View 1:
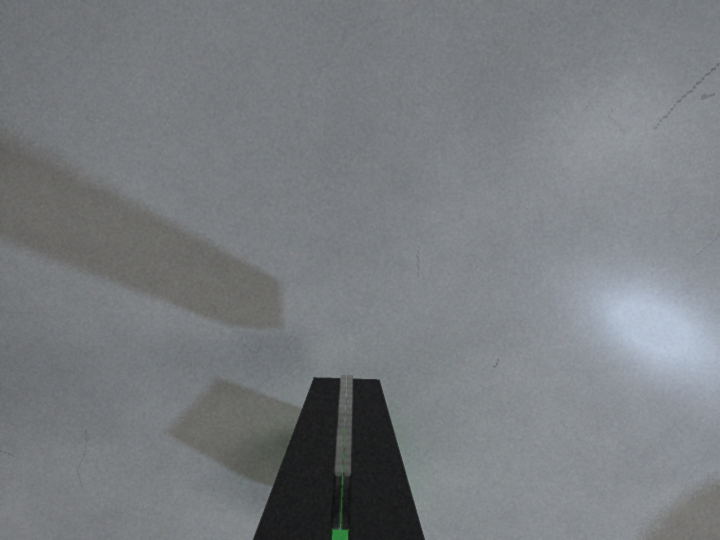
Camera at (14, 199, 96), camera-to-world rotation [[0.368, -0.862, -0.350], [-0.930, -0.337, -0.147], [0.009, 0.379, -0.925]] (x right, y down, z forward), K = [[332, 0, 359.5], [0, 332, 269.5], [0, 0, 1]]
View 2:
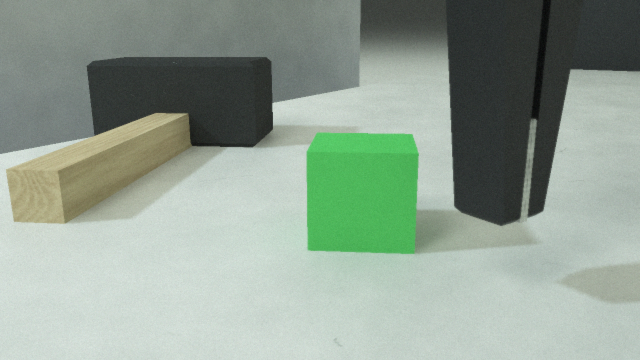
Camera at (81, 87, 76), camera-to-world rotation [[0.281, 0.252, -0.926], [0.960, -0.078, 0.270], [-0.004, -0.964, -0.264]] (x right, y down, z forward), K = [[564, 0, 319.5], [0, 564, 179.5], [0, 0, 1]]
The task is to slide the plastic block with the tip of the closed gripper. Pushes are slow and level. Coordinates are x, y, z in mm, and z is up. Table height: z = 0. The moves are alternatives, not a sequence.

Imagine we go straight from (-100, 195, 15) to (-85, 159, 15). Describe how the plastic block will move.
It slides, and turns clockwise by about 40° (seen from above).

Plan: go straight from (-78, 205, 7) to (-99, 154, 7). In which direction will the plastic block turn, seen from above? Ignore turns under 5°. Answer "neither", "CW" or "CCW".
CW

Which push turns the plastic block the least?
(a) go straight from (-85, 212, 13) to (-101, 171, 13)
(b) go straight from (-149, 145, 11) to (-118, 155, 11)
(a)

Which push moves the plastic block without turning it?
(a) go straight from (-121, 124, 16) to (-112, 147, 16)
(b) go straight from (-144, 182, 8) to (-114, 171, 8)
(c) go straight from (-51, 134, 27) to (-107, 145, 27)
(a)

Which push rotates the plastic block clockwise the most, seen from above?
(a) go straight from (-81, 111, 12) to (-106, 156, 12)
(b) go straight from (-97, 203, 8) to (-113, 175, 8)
(a)
